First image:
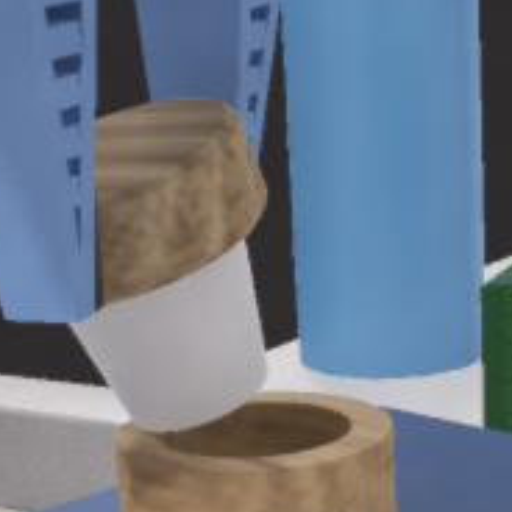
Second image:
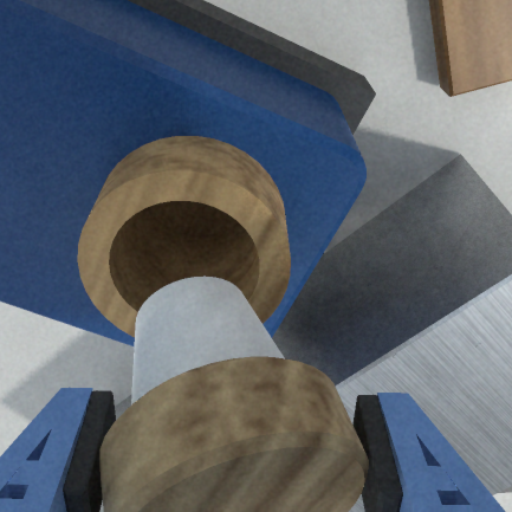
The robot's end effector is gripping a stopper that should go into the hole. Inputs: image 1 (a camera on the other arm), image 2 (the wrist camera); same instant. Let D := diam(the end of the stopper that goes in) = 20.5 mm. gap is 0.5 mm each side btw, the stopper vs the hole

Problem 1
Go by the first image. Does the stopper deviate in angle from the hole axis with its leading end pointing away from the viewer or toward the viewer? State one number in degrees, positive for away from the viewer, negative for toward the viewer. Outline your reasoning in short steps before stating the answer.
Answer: If it were straight, the stopper would be seen about 75° from end-on
It's seen about 66° from end-on
Its back end leans 75 - 66 = 9° toward the viewer, so its leading end points away from the viewer
So: 9
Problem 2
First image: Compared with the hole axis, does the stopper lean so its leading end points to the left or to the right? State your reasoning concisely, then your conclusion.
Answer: Leading end at (199, 392)
20 mm back along its center line: (135, 230)
If it were straight, that would be at (188, 211)
The difference has a component of 53.3 px to the left
At about 9.5 px/mm, that's 53.3 / 9.5 = 5.6 mm
Its back end leans asin(5.6 / 20) = 16° that way, so its leading end points to the right
So: right
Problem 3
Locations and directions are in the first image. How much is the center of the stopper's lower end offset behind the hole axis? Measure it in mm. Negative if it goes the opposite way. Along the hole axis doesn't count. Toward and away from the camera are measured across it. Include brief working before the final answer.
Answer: The first image: leading end at (199, 392), hole at (253, 428)
The second image: leading end at (191, 317), hole at (184, 267)
Let g be the gap along the axis, d the offset away from the first image's camera, and s the offset to the right in the first image
s ≈ -5.6 mm
In the first image it looks 4.2 mm out along the axis: 0.96 g + 0.28 d = 4.2
In the second image it looks 2.1 mm across the axis (right is positive): -0.83 d - 0.56 s = 2.1
Solving: g = 4.0 mm, d = 1.2 mm
So: 1.2
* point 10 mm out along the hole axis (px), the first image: (248, 339)
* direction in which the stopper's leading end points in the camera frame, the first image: [0.33, 0.84, 0.43]
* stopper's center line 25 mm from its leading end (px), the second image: (237, 485)
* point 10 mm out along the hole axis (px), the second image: (177, 310)
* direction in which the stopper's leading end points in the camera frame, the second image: [-0.27, -0.62, 0.74]
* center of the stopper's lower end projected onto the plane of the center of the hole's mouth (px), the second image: (194, 300)
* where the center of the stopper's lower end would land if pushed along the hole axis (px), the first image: (202, 428)
